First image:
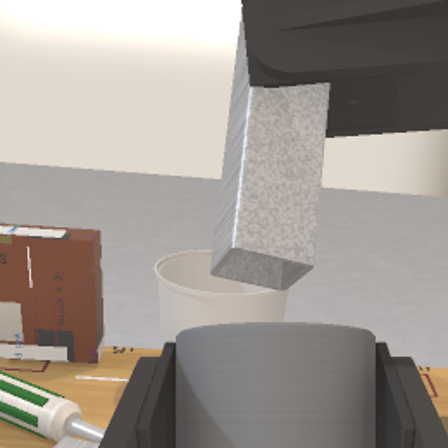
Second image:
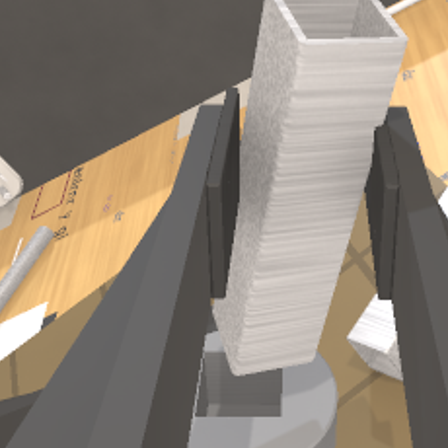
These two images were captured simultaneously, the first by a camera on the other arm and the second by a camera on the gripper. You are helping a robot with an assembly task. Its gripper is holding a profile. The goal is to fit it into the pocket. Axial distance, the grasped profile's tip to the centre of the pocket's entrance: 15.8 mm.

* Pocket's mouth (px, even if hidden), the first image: [263, 334]
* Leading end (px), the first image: [260, 270]
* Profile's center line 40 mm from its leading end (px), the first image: [276, 118]
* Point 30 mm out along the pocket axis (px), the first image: [263, 204]
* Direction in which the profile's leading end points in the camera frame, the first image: [-0.09, 0.98, -0.20]
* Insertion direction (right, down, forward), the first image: [0.00, 1.00, -0.03]
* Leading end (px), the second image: [262, 334]
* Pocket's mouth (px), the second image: [240, 382]
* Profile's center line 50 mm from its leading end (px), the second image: [299, 174]
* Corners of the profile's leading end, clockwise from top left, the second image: [211, 307], [288, 296], [315, 361], [233, 376]
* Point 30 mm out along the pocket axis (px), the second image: [236, 291]
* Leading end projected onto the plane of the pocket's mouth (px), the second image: [263, 380]
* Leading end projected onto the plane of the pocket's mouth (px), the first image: [260, 337]
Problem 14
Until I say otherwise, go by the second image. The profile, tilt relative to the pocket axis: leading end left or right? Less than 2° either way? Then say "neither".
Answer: Left
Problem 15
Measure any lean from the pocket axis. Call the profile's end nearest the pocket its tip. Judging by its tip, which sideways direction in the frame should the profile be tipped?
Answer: Right
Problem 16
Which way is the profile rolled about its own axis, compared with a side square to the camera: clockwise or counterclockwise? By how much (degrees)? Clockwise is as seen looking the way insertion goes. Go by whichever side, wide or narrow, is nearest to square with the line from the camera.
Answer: Counterclockwise, 27°
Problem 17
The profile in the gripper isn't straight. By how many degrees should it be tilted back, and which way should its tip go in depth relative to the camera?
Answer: 6°, tip toward the camera
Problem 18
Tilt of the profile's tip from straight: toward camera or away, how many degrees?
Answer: Away, 6°
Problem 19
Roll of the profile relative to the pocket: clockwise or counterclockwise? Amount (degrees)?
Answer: Counterclockwise, 20°
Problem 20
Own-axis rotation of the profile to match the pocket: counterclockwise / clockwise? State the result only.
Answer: Clockwise
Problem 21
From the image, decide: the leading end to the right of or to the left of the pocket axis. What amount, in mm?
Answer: Right, 5.6 mm
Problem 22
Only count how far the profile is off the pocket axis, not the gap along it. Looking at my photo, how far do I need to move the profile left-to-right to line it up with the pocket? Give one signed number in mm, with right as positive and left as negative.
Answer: -5.6 mm
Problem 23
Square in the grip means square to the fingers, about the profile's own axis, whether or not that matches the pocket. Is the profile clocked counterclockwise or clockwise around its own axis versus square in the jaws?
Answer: Counterclockwise
